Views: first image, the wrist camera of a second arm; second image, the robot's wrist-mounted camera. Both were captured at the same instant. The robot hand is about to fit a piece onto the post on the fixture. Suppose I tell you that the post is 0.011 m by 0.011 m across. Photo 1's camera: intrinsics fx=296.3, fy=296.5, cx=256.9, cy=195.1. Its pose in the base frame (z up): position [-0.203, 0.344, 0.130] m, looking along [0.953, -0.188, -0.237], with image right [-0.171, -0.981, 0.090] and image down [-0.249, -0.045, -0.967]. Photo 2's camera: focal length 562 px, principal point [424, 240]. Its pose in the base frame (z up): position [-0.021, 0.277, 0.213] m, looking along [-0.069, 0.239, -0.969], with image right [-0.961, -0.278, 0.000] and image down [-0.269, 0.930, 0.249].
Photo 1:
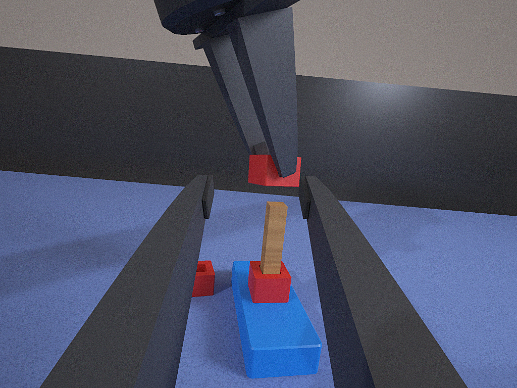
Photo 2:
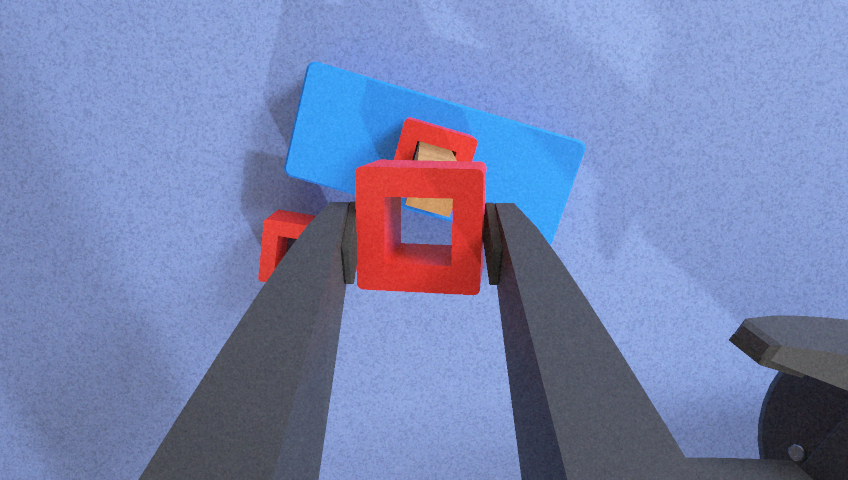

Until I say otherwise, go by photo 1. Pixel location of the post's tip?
[276, 204]
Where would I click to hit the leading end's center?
[272, 184]
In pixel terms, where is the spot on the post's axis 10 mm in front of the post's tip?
[278, 188]
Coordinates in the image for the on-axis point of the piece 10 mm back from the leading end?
[273, 168]
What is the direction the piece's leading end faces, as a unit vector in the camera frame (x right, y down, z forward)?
[-0.06, 0.99, 0.10]
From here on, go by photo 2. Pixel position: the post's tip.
[434, 189]
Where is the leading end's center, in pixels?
[429, 215]
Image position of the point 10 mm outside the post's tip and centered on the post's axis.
[434, 196]
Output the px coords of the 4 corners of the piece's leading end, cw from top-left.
[375, 159], [486, 161], [482, 270], [376, 265]
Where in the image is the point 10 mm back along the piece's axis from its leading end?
[423, 224]
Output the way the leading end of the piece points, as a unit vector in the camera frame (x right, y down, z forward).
[0.13, -0.21, 0.97]
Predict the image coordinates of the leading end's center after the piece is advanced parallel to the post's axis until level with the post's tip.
[429, 205]
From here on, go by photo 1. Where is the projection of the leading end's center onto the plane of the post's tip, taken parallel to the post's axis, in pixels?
[270, 203]
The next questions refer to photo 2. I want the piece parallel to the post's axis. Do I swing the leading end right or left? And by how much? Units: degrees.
8° left
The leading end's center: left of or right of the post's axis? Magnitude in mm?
1.1 mm left
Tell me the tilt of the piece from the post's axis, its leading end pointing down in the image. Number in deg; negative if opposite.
2
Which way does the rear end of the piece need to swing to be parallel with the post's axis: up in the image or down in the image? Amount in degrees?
2° down
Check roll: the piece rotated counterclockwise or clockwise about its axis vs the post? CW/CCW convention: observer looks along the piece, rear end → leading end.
Counterclockwise
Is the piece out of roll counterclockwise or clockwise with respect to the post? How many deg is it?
16° counterclockwise
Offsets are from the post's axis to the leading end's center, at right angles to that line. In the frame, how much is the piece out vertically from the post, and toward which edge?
3.8 mm, toward the bottom edge
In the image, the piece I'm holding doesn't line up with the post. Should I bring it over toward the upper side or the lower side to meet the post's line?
upper
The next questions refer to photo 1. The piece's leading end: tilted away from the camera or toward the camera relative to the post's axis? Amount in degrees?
8° toward
